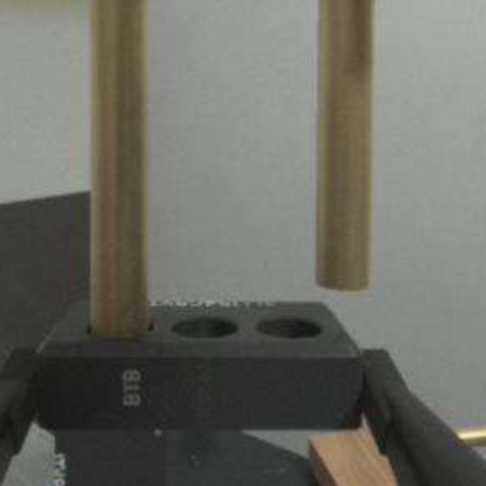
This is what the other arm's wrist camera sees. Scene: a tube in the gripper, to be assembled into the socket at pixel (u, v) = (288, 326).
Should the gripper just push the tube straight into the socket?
No. Shift the tube 11.1 mm to the left and 9.3 mm nearer to the camera. Then push it straight in.
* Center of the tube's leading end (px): (342, 283)
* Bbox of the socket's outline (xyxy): [255, 316, 322, 337]
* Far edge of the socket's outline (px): (290, 316)
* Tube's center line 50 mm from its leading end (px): (345, 51)
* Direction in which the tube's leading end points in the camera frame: [0.00, 1.00, 0.04]
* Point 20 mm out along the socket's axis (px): (289, 229)
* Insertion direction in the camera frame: [0.00, 1.00, 0.04]
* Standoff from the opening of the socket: 7.0 mm
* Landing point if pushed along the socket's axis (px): (342, 316)
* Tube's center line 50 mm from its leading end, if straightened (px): (345, 51)
